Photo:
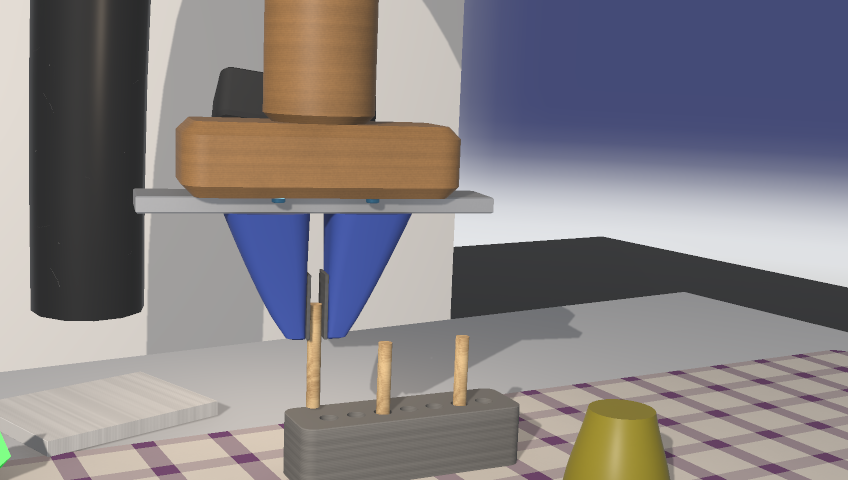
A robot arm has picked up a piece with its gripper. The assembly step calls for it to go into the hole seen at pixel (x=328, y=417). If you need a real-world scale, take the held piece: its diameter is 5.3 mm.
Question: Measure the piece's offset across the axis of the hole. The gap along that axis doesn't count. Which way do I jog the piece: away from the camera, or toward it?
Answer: toward
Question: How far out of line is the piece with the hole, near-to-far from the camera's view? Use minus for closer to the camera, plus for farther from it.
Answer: +9.6 mm
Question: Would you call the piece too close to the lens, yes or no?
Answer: No
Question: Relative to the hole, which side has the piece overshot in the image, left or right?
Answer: Left
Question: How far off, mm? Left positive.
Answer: 6.1 mm
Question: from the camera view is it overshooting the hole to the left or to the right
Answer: to the left
